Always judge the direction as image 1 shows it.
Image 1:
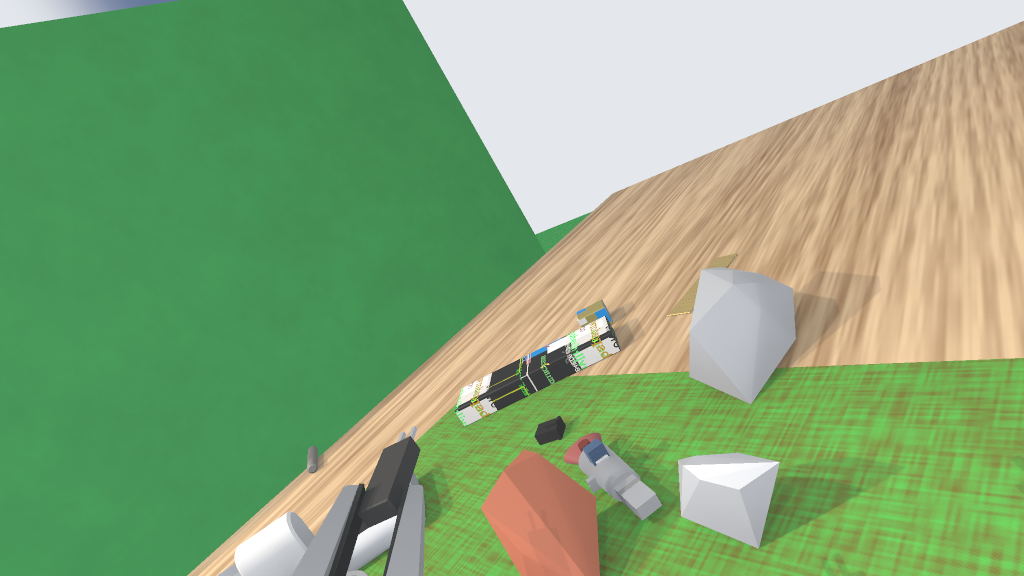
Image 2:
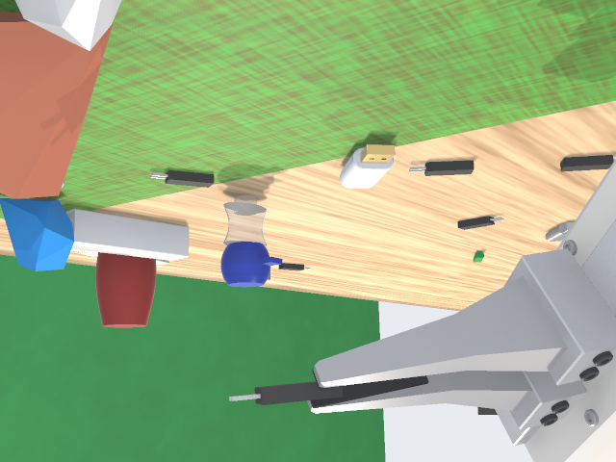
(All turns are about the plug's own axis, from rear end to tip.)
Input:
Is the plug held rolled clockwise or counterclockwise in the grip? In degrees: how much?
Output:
30° counterclockwise

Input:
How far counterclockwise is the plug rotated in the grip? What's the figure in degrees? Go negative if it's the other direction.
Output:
30
